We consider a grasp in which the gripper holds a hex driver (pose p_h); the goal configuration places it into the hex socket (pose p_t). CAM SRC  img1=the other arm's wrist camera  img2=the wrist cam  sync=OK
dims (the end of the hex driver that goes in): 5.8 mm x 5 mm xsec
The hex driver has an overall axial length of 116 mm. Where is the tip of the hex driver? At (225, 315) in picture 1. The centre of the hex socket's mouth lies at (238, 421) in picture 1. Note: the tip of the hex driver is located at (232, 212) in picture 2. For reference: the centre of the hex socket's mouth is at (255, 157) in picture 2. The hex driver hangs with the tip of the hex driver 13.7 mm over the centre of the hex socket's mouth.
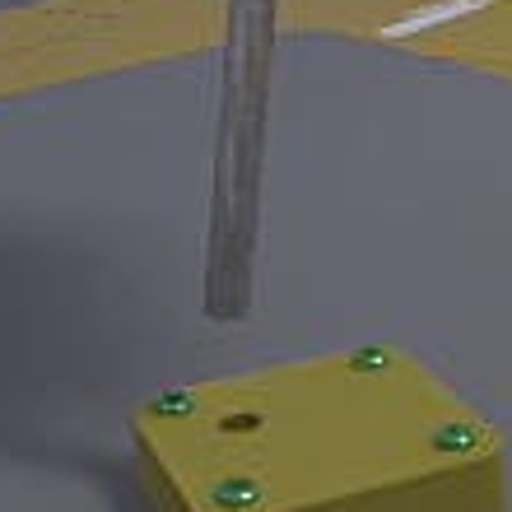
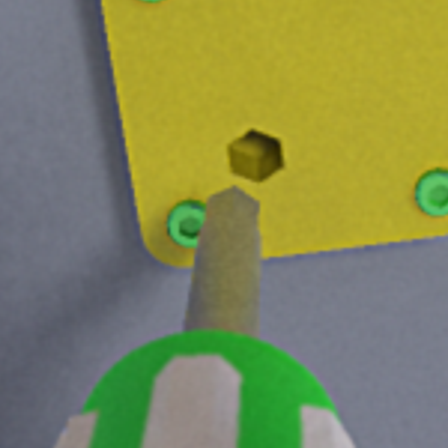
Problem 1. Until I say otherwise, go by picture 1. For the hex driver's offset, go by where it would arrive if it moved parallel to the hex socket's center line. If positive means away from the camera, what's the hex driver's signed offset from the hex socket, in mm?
+2.5 mm
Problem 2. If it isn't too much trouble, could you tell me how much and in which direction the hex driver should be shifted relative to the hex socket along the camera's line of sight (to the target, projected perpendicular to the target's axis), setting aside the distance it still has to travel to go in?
2.5 mm toward the camera
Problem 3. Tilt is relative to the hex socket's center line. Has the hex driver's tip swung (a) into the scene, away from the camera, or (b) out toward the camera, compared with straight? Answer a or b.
b
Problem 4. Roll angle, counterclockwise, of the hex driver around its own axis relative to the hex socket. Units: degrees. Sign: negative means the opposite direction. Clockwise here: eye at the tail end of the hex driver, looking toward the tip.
-13
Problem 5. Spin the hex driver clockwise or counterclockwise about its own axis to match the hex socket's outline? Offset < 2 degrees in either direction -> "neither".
counterclockwise
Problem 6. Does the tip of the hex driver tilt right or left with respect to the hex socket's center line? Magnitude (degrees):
left, 11 degrees
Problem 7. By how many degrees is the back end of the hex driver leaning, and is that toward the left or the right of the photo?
11°, toward the right.
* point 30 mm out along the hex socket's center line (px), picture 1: (214, 199)
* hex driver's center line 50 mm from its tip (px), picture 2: (214, 404)
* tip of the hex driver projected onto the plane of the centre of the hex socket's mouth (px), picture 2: (231, 156)
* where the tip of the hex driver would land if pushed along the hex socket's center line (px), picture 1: (236, 413)
